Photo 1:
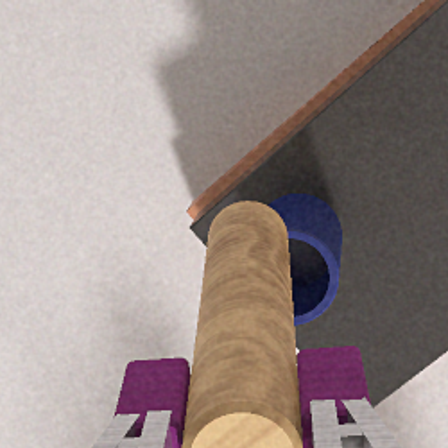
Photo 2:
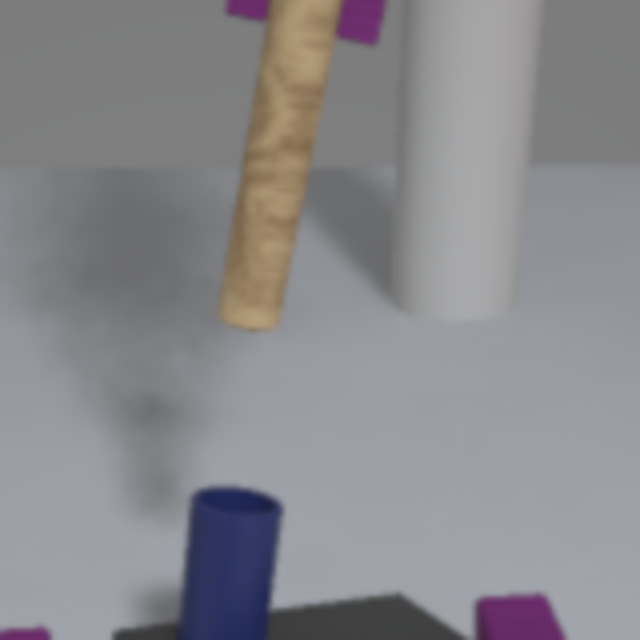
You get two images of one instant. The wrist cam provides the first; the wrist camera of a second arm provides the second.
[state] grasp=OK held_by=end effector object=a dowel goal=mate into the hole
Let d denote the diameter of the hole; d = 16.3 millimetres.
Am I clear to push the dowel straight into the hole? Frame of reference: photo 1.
Not yet. Swing the dowel's tail end 5 degrees left and 4 degrees up in the image, pivoting on its tip. Shift the dowel 5.2 mm right and 16.1 mm down in the image. Then slide it straight in.
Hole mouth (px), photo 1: (288, 278)
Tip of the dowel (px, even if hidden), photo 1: (247, 238)
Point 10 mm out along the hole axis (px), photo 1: (285, 291)
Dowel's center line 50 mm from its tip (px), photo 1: (245, 354)
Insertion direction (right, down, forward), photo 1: [0.11, -0.37, 0.92]
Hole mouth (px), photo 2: (237, 501)
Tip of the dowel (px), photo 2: (247, 322)
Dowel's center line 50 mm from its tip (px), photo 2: (293, 70)
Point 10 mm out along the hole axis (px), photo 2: (242, 455)
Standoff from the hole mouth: 33.9 mm
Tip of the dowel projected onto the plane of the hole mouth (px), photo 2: (229, 475)
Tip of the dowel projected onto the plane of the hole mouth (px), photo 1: (263, 197)
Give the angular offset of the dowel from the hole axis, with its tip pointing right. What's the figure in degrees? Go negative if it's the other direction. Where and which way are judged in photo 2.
-4
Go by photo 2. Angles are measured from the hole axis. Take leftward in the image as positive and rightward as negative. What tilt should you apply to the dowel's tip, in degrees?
-4°
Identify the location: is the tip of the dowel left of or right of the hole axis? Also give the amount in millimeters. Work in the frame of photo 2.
Left, 2.3 mm
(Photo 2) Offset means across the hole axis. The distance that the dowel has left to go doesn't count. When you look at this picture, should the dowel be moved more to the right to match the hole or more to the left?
right
